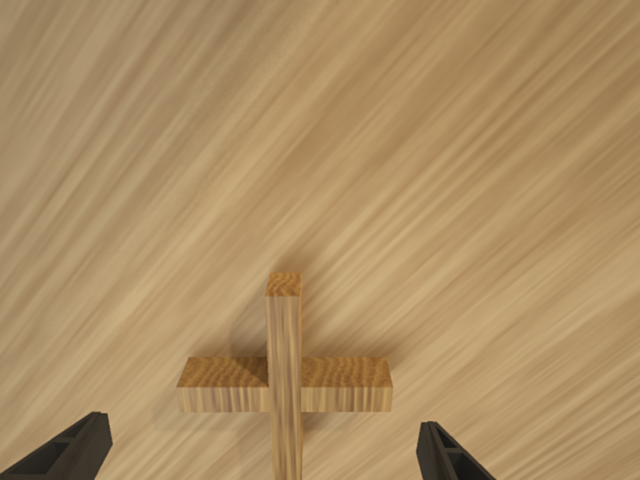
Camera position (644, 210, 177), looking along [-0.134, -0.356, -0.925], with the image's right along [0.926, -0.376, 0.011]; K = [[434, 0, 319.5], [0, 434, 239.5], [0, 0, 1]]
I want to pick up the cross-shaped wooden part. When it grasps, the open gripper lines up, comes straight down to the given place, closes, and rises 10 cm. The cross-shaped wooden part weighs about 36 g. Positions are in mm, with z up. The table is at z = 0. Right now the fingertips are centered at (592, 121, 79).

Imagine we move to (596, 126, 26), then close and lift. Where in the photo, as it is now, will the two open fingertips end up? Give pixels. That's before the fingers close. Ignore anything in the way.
(169, 313) and (394, 321)

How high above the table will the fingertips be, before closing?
26 mm

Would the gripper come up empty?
Yes.
